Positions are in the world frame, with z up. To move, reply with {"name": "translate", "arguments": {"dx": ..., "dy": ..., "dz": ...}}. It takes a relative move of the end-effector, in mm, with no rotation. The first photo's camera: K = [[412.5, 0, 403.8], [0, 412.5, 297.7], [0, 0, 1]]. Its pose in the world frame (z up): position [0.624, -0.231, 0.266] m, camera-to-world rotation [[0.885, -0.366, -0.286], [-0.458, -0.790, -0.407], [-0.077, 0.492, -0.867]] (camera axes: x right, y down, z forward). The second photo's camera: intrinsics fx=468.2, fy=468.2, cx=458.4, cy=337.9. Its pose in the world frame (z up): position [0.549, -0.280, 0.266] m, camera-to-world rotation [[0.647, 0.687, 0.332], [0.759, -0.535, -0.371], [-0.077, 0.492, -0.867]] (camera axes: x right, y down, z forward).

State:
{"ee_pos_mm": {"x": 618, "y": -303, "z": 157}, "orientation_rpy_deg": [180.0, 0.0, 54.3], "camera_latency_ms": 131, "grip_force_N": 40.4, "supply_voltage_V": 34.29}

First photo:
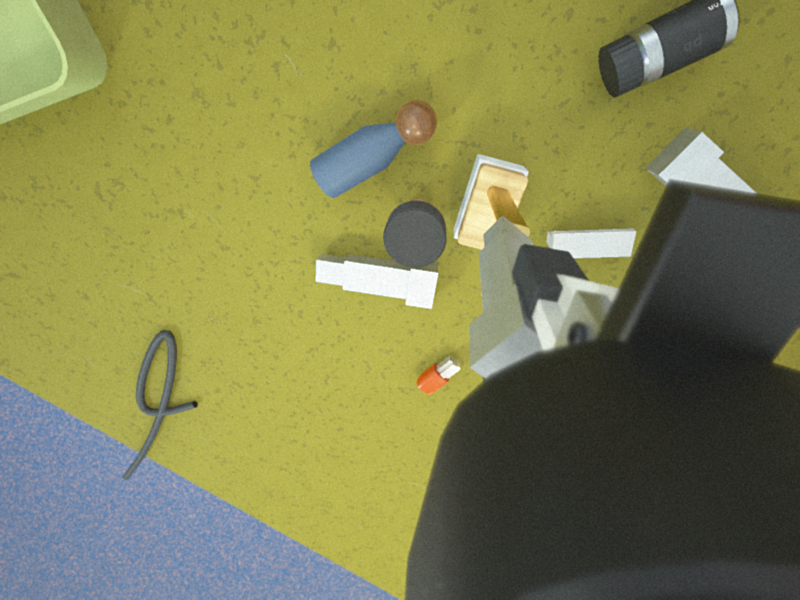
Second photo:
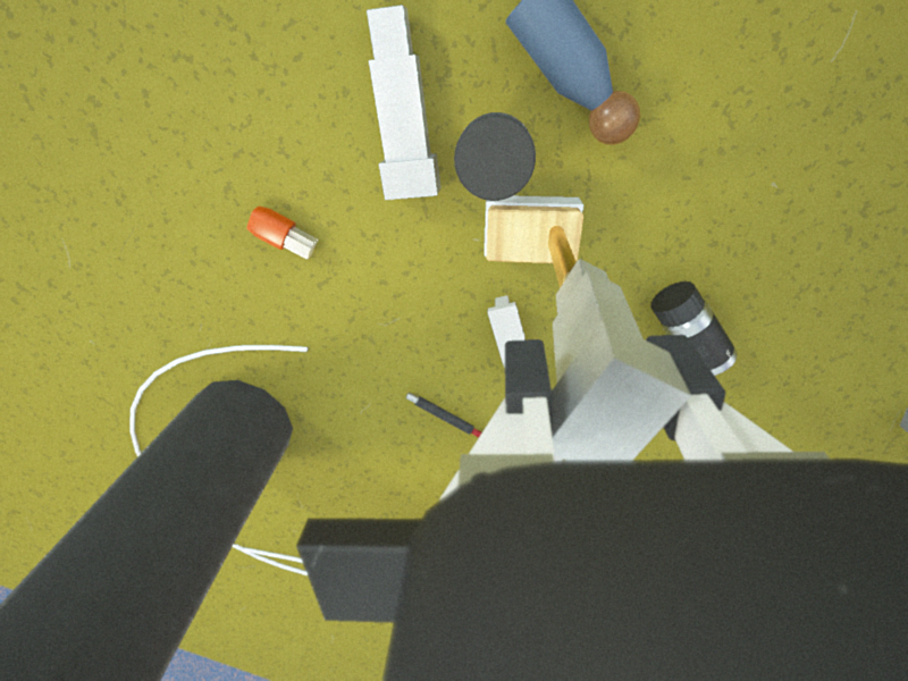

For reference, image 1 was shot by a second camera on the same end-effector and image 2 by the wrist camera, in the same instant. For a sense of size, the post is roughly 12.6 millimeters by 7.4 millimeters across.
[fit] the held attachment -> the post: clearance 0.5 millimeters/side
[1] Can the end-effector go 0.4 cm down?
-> {"name": "translate", "arguments": {"dx": 0, "dy": 0, "dz": -4}}
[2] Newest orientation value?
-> [180.0, 0.0, 54.3]
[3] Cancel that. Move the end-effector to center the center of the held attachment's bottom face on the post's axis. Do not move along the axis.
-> {"name": "translate", "arguments": {"dx": 4, "dy": -4, "dz": 0}}
